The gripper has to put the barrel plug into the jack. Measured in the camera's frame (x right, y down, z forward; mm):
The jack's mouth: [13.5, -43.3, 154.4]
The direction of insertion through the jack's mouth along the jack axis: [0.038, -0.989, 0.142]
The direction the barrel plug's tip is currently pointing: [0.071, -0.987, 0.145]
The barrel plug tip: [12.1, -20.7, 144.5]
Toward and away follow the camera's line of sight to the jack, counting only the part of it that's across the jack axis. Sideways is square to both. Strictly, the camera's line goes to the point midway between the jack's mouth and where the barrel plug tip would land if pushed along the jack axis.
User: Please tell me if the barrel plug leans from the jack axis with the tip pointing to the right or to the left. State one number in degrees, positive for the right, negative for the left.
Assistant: 2
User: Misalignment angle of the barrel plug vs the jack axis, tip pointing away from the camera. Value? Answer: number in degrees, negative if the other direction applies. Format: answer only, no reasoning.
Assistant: 0
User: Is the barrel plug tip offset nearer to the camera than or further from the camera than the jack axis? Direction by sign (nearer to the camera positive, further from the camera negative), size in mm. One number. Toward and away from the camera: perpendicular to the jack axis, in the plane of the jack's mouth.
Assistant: 6.6
